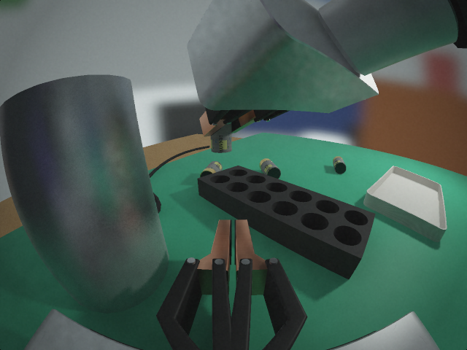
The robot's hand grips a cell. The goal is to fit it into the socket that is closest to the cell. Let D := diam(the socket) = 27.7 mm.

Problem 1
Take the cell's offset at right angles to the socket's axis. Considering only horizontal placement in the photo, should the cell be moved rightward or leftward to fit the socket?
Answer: It should be moved leftward.
